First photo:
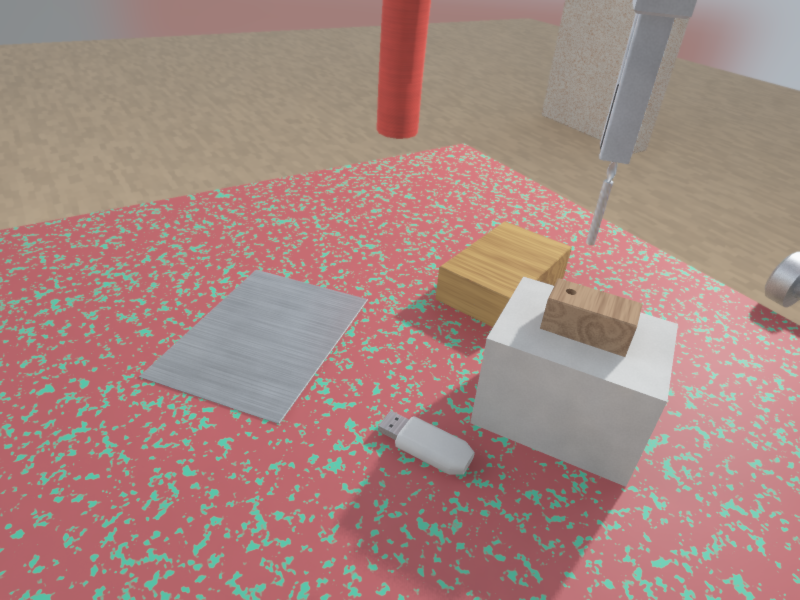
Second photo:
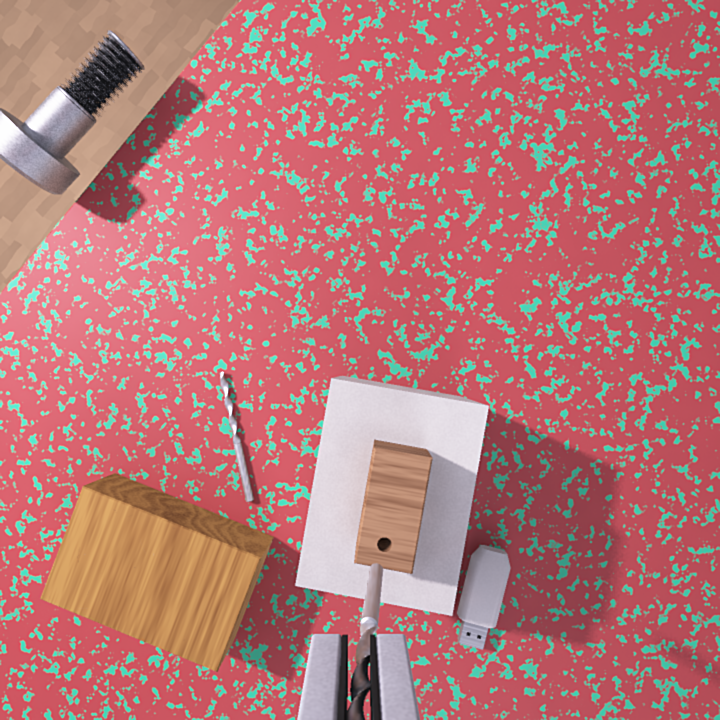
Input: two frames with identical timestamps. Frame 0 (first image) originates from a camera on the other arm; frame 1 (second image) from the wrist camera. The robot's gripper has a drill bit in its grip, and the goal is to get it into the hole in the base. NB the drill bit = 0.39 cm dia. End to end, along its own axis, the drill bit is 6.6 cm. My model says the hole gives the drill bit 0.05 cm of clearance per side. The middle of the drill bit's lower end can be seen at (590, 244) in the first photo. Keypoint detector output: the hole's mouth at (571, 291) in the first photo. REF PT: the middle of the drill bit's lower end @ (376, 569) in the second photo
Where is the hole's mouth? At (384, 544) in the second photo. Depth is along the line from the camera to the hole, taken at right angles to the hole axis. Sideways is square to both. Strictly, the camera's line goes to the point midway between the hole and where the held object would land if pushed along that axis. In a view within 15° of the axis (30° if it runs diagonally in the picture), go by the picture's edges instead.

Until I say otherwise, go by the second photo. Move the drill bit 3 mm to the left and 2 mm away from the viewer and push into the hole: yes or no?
No. That move goes the wrong way. Swing the drill bit's tail end 3 degrees to the right, pivoting on its leading end. Move the drill bit 3 mm to the right and 2 mm away from the viewer. Then slide it straight in.

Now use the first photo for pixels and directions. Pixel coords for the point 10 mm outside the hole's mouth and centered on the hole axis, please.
(576, 274)

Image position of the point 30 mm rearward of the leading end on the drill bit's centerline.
(608, 180)

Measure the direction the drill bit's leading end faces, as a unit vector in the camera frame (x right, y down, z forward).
[-0.09, 0.84, 0.53]

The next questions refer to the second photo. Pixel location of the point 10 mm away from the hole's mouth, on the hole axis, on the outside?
(385, 556)

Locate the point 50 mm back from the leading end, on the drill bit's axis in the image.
(360, 689)

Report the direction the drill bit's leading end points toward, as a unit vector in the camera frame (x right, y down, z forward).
[0.09, 0.01, 1.00]

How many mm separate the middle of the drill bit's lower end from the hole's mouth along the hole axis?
25 mm

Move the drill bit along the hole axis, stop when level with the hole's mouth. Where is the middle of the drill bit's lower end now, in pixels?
(376, 537)

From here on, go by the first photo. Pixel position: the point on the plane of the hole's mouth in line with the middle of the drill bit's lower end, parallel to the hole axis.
(576, 289)
